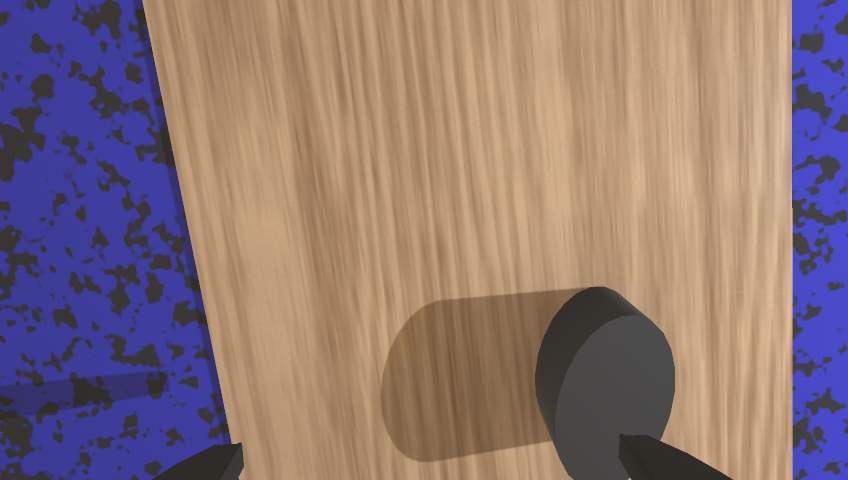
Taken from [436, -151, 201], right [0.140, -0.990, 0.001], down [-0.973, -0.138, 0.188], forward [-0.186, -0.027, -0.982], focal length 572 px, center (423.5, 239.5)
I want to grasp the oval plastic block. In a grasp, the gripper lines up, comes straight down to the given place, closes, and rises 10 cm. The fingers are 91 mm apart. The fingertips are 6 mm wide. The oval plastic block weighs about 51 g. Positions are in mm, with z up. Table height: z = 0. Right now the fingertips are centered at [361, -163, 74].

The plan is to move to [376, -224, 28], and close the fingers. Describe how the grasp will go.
It's held firmly, and lifts cleanly.

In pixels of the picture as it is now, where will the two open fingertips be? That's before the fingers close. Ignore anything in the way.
[480, 356] and [765, 349]

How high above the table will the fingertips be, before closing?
28 mm
